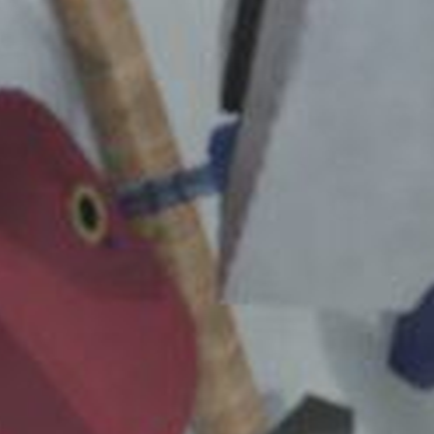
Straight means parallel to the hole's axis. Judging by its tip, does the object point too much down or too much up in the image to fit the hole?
down
